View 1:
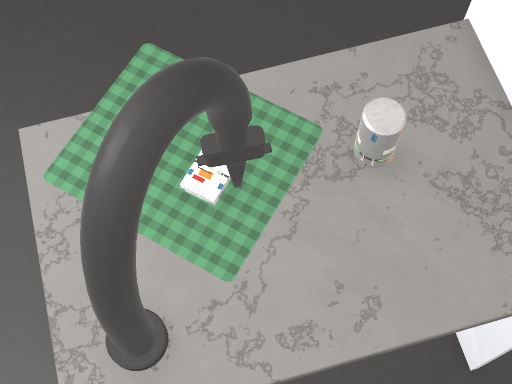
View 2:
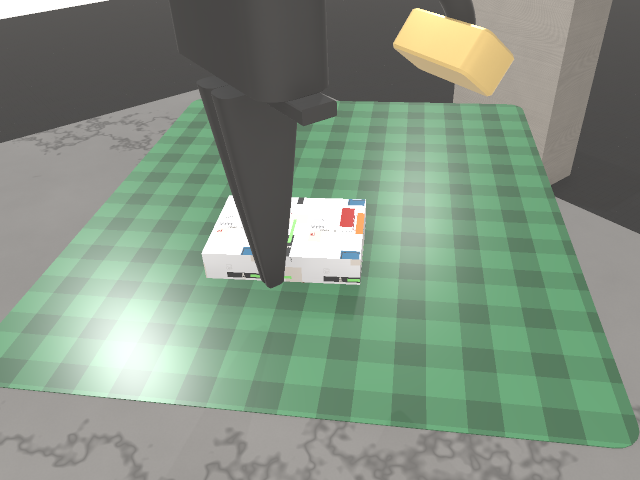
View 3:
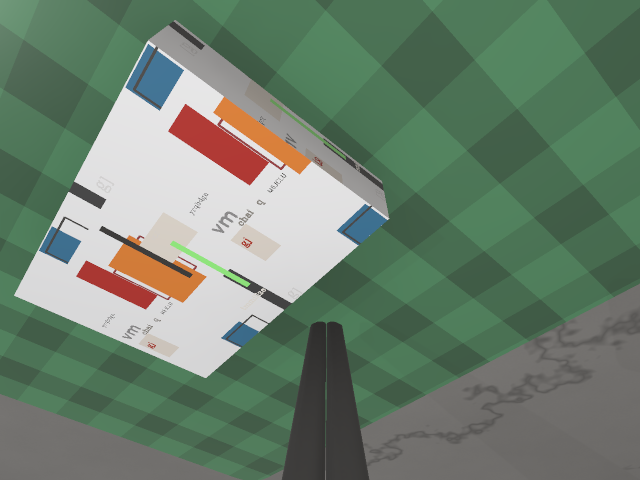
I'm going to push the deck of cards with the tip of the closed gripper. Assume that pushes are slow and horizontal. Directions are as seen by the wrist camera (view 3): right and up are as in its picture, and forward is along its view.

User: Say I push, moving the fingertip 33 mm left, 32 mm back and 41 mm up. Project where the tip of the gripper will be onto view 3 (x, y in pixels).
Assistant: (193, 188)

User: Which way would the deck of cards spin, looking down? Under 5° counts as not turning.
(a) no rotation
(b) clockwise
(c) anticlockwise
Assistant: c

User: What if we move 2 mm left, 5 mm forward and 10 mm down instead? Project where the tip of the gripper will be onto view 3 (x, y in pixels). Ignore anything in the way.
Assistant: (321, 356)

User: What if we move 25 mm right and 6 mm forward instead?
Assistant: (400, 324)

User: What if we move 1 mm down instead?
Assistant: (325, 331)
